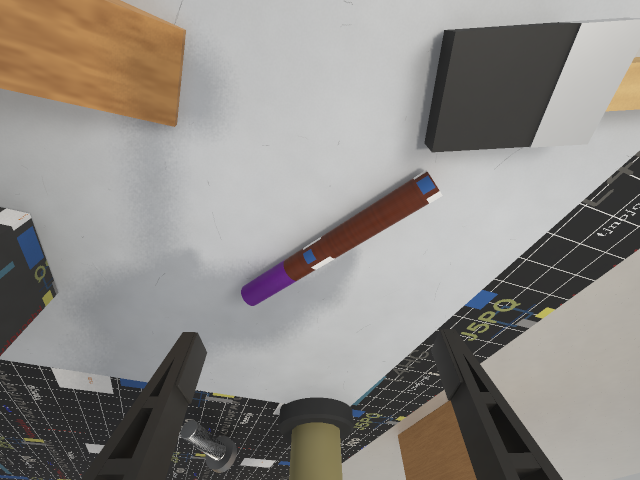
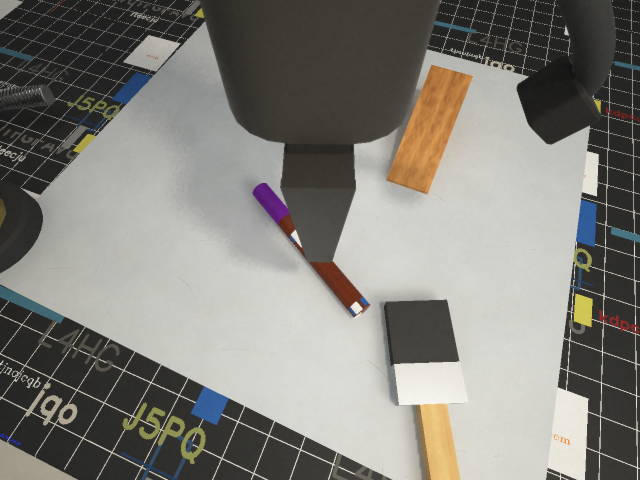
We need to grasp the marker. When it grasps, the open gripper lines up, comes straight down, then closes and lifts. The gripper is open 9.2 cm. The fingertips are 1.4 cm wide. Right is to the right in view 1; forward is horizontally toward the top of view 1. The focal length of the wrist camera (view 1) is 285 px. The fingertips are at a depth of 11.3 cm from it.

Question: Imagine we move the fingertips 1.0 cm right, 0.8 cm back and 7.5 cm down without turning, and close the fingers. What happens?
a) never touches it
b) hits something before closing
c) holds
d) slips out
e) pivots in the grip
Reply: c

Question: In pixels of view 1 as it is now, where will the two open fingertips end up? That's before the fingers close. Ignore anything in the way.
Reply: (260, 239) and (409, 238)

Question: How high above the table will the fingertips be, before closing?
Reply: 0.4 cm
